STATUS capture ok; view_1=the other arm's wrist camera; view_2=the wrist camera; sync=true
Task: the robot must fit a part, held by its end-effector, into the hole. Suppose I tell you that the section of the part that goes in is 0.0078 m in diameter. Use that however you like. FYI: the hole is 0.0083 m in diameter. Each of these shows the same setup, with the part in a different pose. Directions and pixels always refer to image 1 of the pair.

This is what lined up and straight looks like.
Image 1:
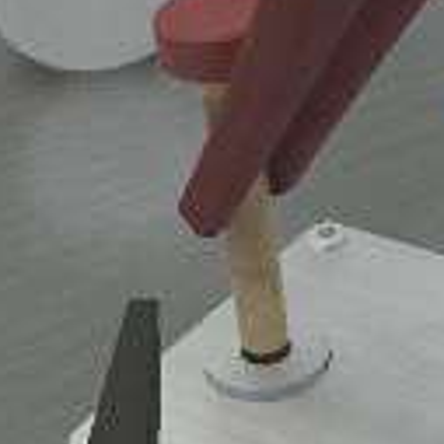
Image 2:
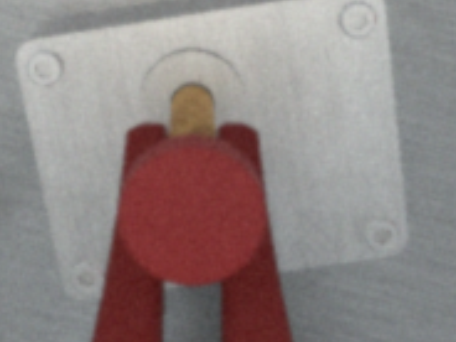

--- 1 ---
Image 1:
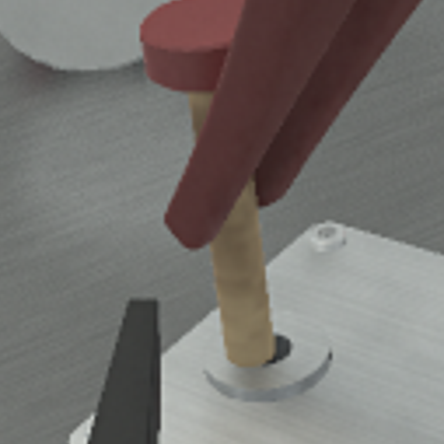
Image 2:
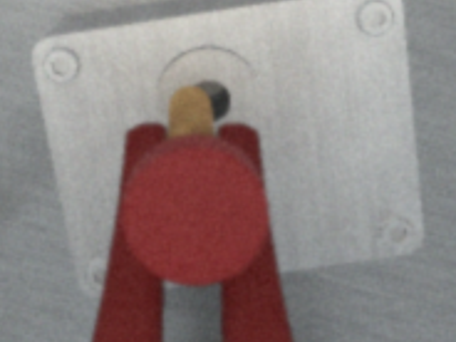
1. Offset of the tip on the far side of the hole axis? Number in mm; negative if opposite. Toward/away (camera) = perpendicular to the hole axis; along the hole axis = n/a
-2.6
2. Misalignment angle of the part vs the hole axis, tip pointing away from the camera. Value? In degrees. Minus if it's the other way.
-0.6
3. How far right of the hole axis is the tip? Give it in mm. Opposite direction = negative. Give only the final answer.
-2.5
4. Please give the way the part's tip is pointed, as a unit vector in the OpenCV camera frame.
[0.11, 0.86, 0.50]

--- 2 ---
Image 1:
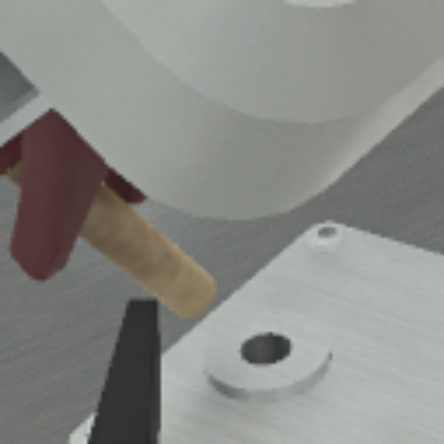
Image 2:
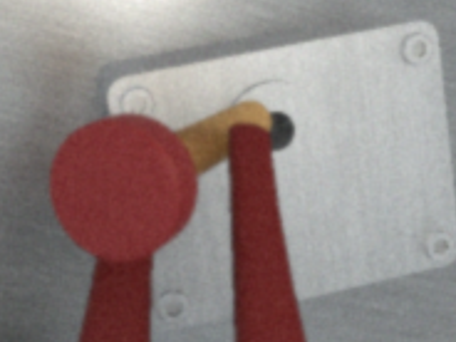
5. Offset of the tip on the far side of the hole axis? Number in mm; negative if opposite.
-1.4
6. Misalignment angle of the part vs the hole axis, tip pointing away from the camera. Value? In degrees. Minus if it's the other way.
+21.2
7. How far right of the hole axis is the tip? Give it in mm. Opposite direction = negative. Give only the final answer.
-9.8
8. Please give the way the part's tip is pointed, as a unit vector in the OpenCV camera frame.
[0.49, 0.49, 0.73]
